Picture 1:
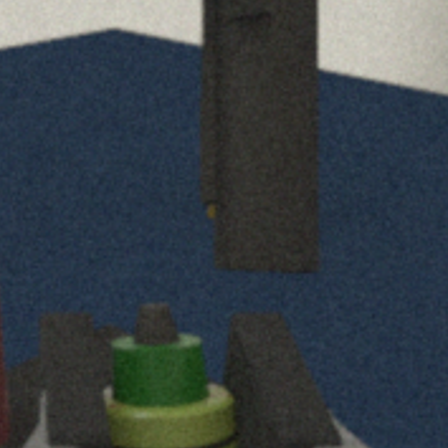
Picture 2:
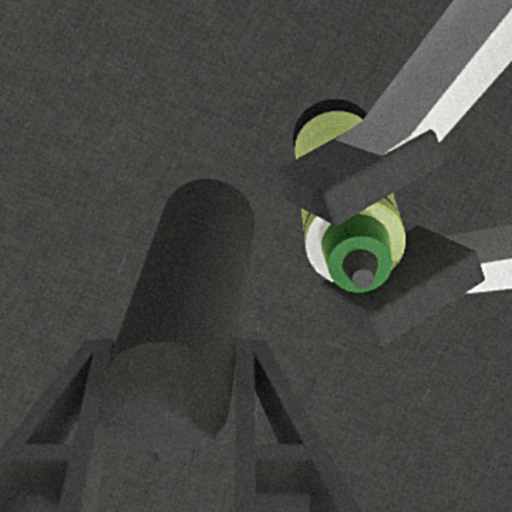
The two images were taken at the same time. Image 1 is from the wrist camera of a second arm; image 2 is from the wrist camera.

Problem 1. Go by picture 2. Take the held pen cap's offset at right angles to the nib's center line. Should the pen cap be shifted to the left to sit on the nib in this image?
No

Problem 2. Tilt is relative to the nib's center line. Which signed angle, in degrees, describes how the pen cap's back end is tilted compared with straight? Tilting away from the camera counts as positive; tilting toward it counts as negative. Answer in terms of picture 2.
-4.3°

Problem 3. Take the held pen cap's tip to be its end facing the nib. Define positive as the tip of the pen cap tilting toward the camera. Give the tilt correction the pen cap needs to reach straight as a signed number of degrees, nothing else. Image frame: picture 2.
4.3

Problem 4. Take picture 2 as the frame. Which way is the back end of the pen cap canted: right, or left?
It's canted left.

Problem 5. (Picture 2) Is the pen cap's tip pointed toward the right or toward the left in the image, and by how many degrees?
Toward the right, 3.7°

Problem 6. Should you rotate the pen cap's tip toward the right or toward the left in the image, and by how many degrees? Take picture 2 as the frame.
Toward the left, 3.7°

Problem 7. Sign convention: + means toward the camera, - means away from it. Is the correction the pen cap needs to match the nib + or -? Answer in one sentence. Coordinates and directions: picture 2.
The correction is -.
